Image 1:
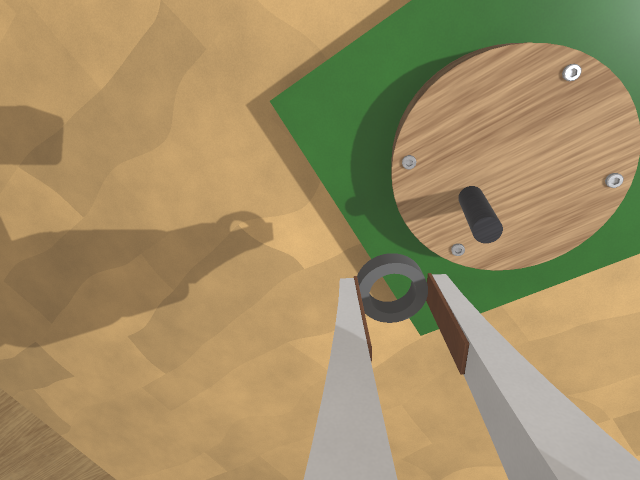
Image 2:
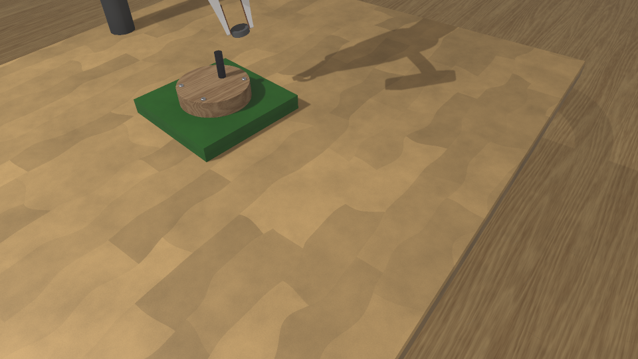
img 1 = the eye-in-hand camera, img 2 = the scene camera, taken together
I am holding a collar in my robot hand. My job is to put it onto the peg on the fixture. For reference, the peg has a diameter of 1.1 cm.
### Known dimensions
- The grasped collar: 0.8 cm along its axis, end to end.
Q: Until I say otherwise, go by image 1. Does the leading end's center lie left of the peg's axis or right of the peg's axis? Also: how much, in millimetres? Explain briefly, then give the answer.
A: Leading end at (389, 282), peg at (487, 230)
Gap along the axis ≈ 15.1 mm
Pushed straight on, it lands at (389, 263)
Its miss has a component of 102.7 px left
Scale that way ≈ 2.62 px/mm
Offset = 102.7 / 2.62 = 39.2 mm
Answer: Left, 39.2 mm
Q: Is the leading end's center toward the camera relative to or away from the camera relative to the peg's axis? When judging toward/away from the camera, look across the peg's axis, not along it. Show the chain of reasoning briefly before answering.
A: Image 1: leading end at (389, 282), peg at (487, 230)
Image 2: leading end at (241, 33), peg at (218, 52)
Let g be the gap along the axis, d the offset away from image 1's camera, and s the offset to the right in image 1
s ≈ -39.2 mm
In image 1 it looks 3.3 mm out along the axis: 0.45 g + 0.86 d + 0.23 s = 3.3
In image 2 it looks 21.5 mm out along the axis: 0.9 g + 0.42 d - 0.13 s = 21.5
Solving: g = 15.3 mm, d = 6.3 mm
Answer: Away
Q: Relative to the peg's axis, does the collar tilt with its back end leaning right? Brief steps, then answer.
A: Leading end at (389, 282)
10 mm back along its center line: (394, 297)
If it were straight, that would be at (388, 297)
The difference has a component of 5.1 px right
At about 2.81 px/mm, that's 5.1 / 2.81 = 1.8 mm
Its back end leans asin(1.8 / 10) = 10° that way, so its leading end points left
Answer: Yes
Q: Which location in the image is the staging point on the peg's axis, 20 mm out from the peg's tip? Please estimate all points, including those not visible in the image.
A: (499, 254)
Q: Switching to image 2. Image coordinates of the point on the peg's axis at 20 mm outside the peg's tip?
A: (215, 38)
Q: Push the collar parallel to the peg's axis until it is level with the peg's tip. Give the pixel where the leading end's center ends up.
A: (242, 43)
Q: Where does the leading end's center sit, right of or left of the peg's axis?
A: Right
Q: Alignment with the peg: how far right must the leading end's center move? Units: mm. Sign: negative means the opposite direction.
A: -35.0
